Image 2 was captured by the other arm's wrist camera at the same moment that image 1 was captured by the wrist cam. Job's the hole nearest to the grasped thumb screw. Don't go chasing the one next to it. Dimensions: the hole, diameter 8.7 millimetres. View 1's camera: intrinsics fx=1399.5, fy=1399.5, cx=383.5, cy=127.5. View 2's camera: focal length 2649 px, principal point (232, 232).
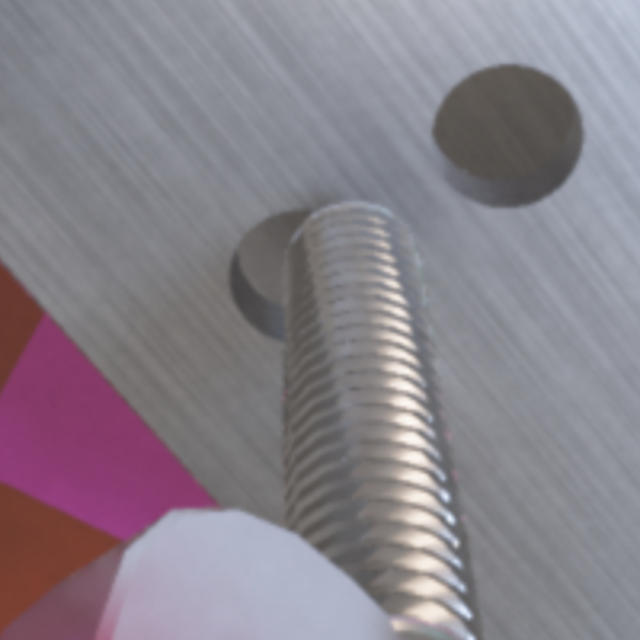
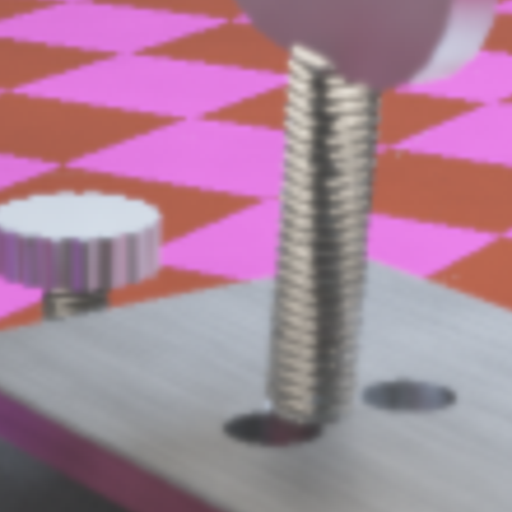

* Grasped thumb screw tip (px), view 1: (352, 259)
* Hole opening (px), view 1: (302, 278)
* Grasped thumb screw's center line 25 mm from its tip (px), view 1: (376, 568)
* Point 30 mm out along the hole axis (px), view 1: (259, 597)
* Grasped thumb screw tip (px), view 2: (309, 404)
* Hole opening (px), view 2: (273, 428)
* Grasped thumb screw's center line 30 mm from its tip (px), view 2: (336, 75)
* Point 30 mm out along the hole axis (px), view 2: (277, 84)
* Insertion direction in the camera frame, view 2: [-0.01, 0.96, 0.27]
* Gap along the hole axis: 1.5 mm
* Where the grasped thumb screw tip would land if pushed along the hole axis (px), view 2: (308, 421)
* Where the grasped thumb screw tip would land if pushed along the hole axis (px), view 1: (353, 249)

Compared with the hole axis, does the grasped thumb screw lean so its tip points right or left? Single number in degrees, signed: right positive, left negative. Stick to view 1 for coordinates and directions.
-4

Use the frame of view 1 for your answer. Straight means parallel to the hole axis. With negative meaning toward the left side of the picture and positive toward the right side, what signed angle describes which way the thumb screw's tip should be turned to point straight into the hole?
+4°

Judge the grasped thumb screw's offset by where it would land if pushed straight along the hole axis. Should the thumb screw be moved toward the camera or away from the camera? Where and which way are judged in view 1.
away from the camera

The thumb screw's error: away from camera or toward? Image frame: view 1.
Toward the camera.

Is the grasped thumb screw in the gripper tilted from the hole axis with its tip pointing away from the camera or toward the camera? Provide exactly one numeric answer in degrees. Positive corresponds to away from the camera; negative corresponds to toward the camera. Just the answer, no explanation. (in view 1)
-7

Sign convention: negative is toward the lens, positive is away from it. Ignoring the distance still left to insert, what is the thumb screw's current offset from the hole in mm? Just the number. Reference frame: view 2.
1.9
